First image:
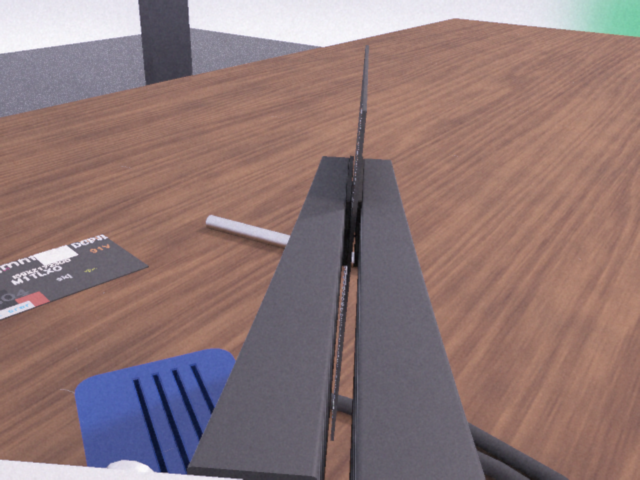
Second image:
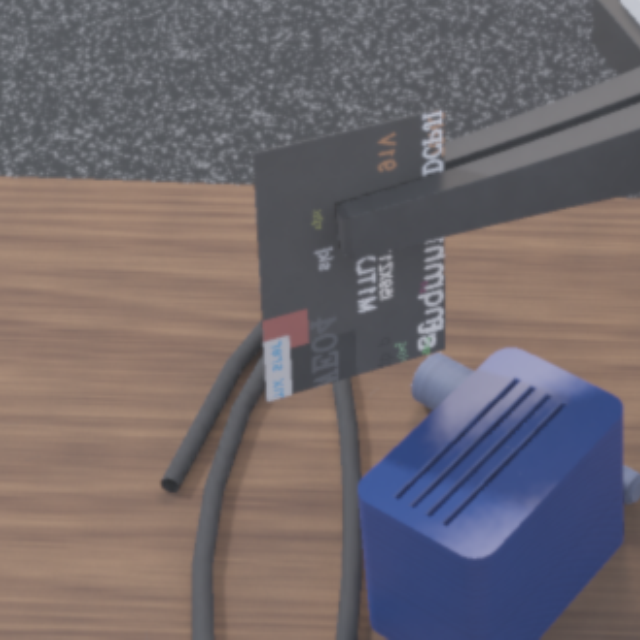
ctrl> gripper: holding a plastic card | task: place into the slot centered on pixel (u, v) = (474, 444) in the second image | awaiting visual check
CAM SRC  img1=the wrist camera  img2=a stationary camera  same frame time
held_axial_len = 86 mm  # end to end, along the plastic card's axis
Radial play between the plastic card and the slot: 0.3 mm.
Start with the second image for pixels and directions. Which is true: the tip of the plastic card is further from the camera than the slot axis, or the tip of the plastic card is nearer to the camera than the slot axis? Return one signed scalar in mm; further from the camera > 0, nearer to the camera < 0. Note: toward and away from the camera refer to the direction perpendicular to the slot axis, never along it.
27.1
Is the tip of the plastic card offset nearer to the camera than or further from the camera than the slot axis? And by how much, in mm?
27.1 mm further
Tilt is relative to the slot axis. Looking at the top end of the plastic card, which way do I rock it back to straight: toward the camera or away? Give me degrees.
Toward the camera, 3°
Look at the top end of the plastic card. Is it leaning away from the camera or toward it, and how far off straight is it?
Away from the camera, 3 degrees
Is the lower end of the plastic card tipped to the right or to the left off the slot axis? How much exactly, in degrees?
3° left
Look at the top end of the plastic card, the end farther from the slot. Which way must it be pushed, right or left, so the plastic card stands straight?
Left
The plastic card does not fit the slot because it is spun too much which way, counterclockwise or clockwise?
clockwise
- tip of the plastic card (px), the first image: [337, 369]
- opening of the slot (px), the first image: [198, 428]
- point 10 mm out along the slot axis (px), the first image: [196, 398]
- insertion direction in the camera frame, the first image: [-0.03, 0.90, 0.44]
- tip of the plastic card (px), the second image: [357, 374]
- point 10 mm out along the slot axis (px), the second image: [473, 419]
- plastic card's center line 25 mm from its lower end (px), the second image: [355, 307]
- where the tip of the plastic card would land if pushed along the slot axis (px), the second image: [358, 389]
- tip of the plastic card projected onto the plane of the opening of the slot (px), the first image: [336, 385]
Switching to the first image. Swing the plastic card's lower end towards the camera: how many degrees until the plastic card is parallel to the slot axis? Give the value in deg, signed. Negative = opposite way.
4
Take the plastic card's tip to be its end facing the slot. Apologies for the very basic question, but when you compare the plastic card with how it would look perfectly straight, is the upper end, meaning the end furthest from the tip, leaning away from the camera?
No
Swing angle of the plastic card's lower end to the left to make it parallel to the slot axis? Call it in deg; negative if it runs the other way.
-2
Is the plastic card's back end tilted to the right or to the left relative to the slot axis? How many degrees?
2° right
